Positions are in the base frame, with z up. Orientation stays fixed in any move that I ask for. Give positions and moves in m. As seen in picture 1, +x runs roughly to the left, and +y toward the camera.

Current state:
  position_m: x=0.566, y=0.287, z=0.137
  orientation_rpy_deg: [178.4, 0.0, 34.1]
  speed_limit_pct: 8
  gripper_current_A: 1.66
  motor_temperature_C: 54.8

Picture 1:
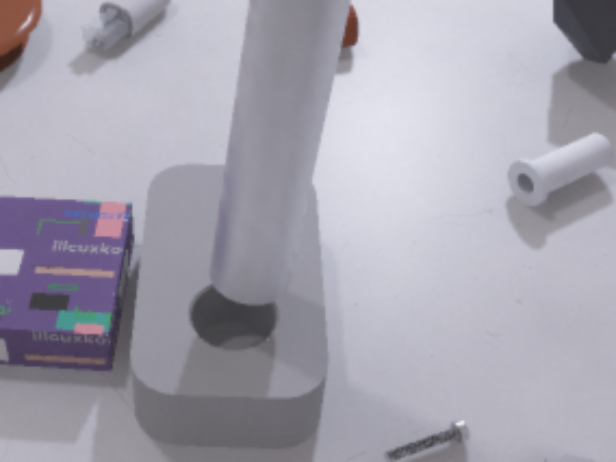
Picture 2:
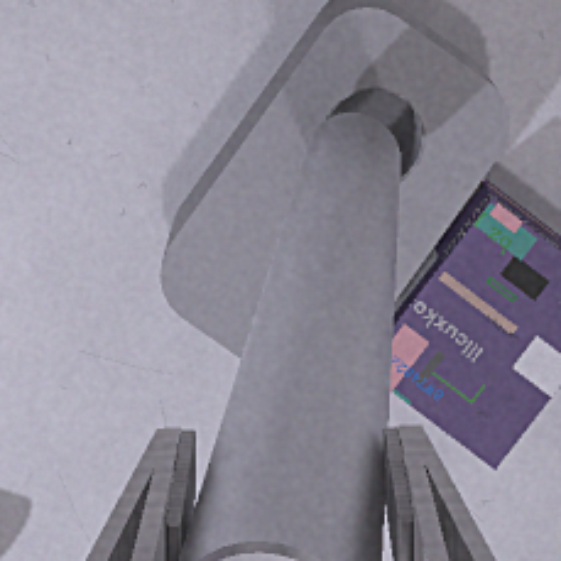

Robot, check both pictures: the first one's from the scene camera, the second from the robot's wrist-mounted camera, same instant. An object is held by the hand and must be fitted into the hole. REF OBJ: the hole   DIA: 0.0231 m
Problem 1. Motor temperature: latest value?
54.8 C

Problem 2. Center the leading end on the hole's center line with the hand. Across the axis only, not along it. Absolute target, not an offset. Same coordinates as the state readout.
x=0.570, y=0.291, z=0.137

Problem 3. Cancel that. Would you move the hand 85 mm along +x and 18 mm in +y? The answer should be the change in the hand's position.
x=0.085, y=0.018, z=0.000
